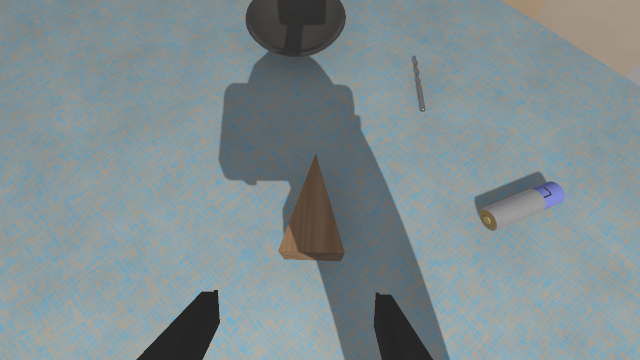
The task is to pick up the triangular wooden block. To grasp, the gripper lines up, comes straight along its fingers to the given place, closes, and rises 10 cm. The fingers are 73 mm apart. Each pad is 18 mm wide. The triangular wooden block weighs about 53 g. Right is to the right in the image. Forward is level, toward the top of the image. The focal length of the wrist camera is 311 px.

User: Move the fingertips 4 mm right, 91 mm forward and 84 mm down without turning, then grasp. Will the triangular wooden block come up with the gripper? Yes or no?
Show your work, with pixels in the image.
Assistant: Open fingertips: (267, 188) and (355, 189)
Their height above the table: 32 mm
Way in: clear.
The fingers overlap it by 23 mm from their tips.
Width at the pads: 27 mm
Once gripped, the pads press on it about 20° from head-on.
Weight: about 53 g
Center of mass: (313, 223)
The pads can hold that.
Answer: Yes

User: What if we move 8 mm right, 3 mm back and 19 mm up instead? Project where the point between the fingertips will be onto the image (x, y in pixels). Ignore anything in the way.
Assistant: (312, 315)

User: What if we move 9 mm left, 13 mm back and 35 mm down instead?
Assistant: (284, 332)

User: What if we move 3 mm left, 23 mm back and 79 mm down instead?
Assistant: (299, 343)

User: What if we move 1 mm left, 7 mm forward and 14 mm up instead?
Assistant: (293, 289)
